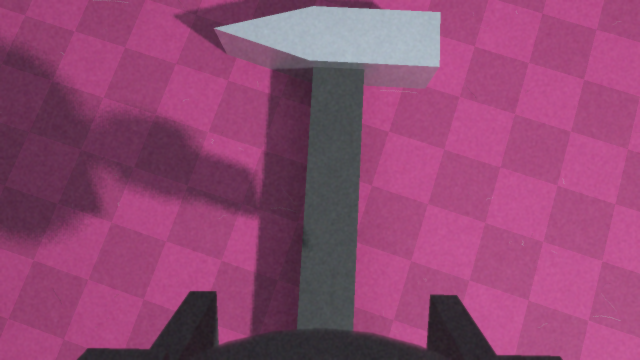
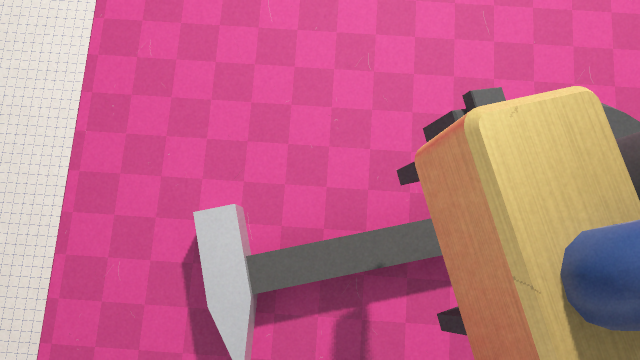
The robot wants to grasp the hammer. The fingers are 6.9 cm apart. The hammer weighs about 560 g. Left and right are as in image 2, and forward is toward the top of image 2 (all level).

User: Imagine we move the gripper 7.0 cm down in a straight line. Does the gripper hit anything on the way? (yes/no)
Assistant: yes
